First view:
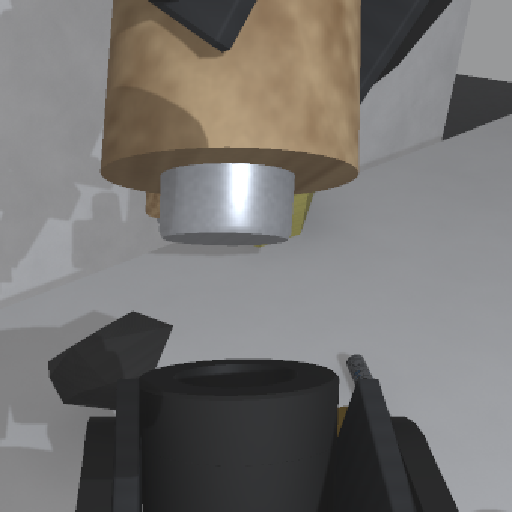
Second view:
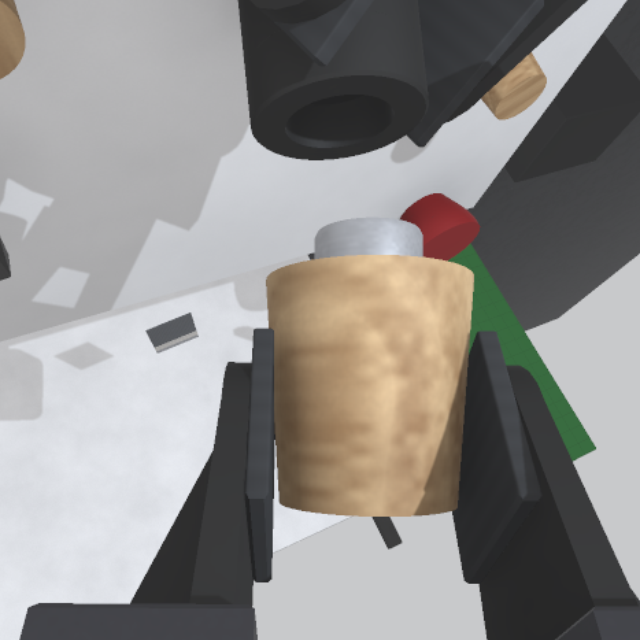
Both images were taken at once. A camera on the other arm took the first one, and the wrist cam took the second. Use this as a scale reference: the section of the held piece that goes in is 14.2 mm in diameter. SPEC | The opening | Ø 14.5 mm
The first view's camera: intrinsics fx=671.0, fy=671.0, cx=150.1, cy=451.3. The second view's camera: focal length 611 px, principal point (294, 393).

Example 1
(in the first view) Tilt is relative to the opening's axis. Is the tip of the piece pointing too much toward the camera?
Yes
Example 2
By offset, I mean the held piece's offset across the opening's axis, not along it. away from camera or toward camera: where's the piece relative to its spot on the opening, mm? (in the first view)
toward camera, 2.0 mm
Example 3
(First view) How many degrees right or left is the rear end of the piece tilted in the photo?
3° right.
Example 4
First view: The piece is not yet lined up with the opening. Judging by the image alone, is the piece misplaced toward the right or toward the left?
Toward the left
